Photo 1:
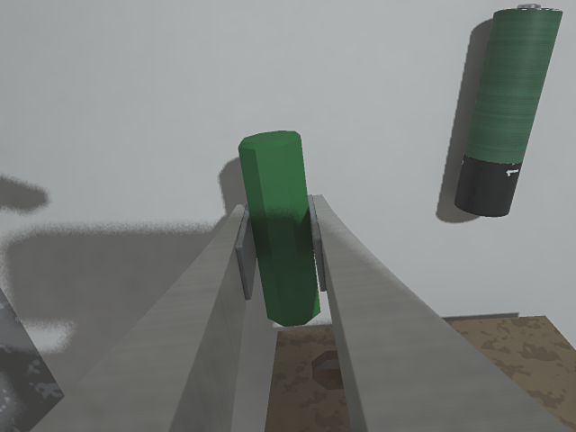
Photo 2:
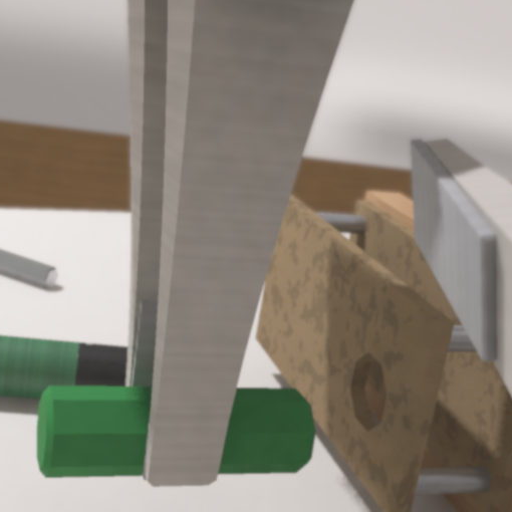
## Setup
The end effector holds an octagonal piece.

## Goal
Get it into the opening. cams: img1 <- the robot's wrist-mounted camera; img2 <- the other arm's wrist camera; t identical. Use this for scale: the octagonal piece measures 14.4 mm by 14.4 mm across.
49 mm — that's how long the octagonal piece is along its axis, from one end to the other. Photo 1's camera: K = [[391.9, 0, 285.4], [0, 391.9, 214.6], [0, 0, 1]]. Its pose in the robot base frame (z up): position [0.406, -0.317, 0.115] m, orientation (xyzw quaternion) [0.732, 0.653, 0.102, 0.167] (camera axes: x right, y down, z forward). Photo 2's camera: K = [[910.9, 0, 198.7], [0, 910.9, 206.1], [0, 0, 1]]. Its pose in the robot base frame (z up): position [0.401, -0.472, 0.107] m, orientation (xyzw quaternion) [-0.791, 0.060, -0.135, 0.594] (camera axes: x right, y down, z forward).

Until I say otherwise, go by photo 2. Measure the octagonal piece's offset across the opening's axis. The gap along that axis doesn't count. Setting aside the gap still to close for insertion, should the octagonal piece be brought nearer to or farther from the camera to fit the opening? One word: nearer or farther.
farther

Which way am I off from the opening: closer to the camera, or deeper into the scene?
Closer to the camera.

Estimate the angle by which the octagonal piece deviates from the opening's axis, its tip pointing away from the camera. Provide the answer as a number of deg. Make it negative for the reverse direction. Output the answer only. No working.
0
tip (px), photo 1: [294, 311]
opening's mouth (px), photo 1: [337, 368]
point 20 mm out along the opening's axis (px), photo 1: [331, 310]
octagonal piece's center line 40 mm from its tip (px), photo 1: [274, 173]
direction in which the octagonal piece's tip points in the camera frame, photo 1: [0.13, 0.92, 0.37]
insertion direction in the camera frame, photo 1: [0.13, 0.92, 0.37]
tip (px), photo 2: [301, 430]
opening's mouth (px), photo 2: [367, 391]
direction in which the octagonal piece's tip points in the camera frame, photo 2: [0.96, 0.07, 0.28]
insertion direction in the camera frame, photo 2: [0.96, 0.07, 0.28]
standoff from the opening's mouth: 18.1 mm
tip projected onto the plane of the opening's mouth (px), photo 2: [387, 429]
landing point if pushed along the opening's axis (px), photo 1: [301, 363]

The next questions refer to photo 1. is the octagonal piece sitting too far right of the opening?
no

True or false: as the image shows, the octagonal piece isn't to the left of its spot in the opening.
False
